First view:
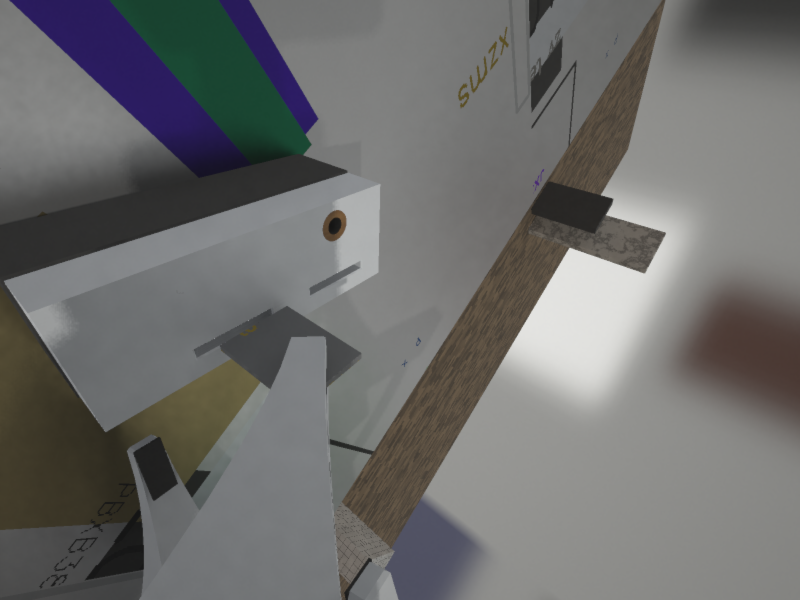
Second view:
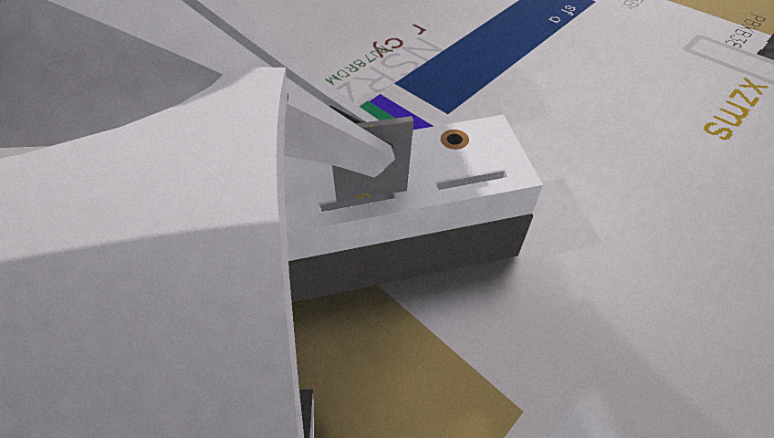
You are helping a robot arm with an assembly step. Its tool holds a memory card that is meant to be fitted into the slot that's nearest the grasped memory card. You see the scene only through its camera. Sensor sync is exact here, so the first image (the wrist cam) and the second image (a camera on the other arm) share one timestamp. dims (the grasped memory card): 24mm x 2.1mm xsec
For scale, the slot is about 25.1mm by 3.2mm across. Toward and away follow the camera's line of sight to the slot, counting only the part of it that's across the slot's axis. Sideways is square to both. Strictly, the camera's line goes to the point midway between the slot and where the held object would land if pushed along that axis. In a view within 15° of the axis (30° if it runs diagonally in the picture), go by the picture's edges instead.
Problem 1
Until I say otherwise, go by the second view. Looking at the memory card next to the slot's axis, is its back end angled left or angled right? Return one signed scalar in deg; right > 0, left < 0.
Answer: 3
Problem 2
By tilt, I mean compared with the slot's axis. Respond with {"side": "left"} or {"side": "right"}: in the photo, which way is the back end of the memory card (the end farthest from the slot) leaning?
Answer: {"side": "right"}
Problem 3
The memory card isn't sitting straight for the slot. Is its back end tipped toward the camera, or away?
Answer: Toward
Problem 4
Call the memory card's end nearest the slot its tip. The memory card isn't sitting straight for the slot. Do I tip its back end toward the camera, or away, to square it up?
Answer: Away
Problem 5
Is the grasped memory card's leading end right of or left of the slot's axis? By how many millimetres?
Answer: 5.1 mm right
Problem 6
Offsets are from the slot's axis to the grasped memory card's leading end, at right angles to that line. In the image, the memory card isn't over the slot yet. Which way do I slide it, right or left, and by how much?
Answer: Left, 5.1 mm
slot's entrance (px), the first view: (237, 332)
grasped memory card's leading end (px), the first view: (255, 326)
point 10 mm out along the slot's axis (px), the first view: (257, 348)
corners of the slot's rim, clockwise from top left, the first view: (194, 350), (271, 309), (273, 317), (197, 358)
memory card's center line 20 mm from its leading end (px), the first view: (301, 358)
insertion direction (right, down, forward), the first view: [-0.78, -0.41, 0.48]
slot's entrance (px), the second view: (356, 200)
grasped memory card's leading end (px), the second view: (371, 194)
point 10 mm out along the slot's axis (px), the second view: (354, 180)
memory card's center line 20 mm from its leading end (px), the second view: (371, 153)
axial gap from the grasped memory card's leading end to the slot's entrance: 1.8 mm
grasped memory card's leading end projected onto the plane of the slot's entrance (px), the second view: (371, 197)
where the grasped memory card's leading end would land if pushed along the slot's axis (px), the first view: (252, 324)
